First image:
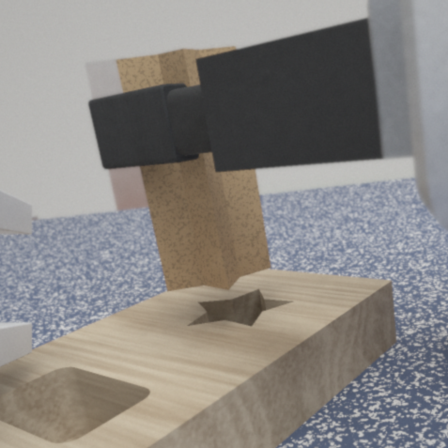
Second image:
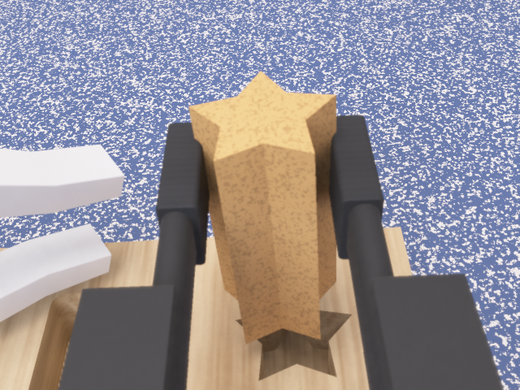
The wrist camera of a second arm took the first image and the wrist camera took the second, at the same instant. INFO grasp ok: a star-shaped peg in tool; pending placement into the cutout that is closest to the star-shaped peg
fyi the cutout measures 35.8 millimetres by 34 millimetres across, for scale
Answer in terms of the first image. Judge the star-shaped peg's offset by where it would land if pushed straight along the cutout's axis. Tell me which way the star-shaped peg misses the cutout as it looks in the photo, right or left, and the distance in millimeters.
Left, 5 millimeters

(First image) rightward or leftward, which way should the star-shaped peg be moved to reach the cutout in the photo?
rightward
